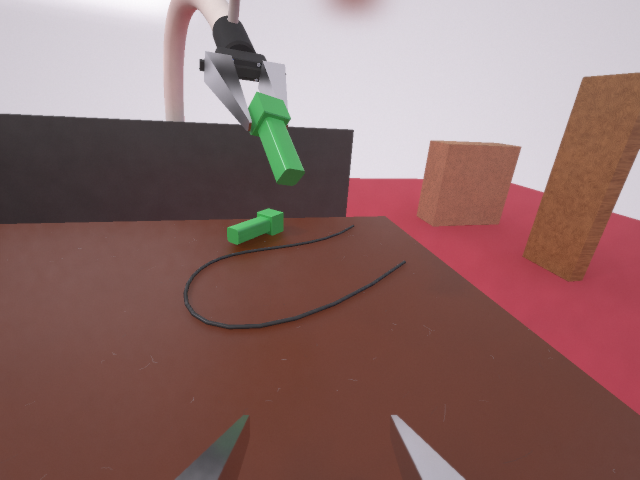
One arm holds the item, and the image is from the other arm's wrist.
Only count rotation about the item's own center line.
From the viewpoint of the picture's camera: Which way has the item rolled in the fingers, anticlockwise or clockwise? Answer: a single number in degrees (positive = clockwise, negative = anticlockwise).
15
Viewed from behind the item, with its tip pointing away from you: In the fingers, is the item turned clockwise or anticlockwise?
anticlockwise
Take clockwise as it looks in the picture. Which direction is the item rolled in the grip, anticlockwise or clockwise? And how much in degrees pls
clockwise, 15°
